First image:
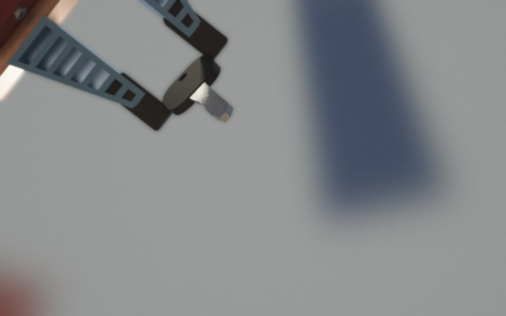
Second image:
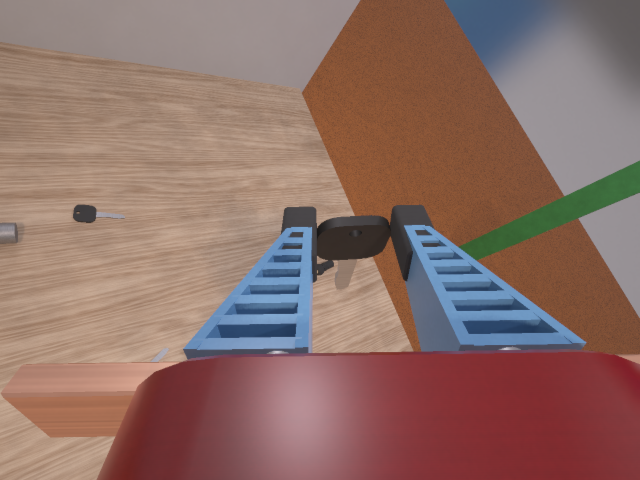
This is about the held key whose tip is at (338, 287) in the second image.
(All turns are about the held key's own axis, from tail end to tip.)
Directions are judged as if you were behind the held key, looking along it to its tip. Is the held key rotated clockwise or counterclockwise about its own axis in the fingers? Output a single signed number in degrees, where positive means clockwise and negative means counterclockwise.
-4
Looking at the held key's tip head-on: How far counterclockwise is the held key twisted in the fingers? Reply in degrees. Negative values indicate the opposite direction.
-4
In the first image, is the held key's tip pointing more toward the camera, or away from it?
Toward
